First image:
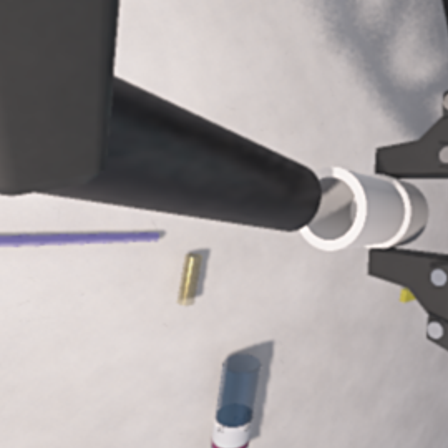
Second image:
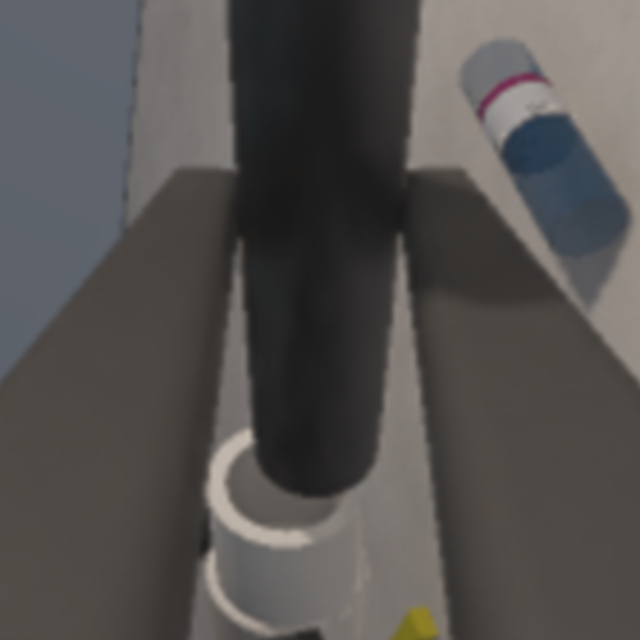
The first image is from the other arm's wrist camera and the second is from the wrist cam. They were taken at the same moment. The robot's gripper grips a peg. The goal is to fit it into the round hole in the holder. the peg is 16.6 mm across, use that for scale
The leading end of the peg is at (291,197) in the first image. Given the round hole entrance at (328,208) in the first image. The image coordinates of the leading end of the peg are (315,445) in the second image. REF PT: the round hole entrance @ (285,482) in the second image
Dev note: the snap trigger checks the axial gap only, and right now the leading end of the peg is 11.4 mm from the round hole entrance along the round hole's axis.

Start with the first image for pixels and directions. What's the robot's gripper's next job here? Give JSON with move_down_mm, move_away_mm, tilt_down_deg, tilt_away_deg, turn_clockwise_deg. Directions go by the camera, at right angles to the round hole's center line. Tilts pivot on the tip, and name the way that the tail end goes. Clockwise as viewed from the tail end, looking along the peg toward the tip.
{"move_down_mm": 2.0, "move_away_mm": -3.5, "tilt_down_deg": 7, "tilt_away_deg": 3, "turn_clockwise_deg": 0}
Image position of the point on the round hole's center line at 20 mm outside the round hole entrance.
(278,205)
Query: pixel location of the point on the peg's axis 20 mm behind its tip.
(230,178)
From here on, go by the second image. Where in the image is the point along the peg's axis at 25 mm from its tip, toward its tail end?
(317,358)
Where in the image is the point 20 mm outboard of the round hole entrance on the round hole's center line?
(285,406)
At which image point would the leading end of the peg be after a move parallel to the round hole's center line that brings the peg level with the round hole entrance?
(314,486)
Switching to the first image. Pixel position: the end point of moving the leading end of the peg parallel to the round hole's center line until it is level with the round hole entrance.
(318,200)
